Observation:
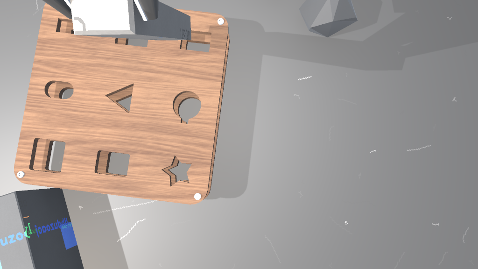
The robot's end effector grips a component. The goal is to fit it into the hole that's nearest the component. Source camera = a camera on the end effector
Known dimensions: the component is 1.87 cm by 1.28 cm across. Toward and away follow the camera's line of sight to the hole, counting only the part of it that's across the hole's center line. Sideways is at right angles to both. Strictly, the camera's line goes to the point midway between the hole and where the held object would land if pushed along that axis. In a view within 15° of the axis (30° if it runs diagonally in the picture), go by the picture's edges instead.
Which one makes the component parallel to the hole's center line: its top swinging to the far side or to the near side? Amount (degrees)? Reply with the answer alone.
18 degrees to the far side

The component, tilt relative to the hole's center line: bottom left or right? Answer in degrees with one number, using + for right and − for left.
9

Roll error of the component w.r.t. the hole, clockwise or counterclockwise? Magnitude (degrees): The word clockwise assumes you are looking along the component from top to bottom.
7 degrees counterclockwise

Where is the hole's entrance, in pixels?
(195, 40)

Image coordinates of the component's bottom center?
(174, 28)

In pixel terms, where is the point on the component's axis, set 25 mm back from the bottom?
(163, 26)

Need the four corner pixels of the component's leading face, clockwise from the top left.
(159, 19), (188, 18), (189, 37), (160, 38)

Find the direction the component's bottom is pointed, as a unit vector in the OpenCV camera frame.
[0.04, -0.24, 0.97]

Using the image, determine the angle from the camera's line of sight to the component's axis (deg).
13

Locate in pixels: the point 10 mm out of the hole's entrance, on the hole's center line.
(193, 34)

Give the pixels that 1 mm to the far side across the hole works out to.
1.5

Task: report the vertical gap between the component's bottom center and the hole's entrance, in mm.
31.7

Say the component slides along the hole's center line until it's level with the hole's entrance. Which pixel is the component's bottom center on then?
(183, 48)

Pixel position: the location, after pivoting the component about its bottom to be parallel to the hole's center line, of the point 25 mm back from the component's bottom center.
(164, 8)

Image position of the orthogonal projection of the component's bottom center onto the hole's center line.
(188, 20)
